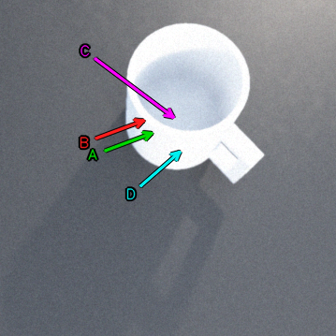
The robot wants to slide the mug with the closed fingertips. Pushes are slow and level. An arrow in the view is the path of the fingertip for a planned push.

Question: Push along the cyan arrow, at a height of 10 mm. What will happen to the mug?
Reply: It slides, and turns counterclockwise by about 10° (seen from above).
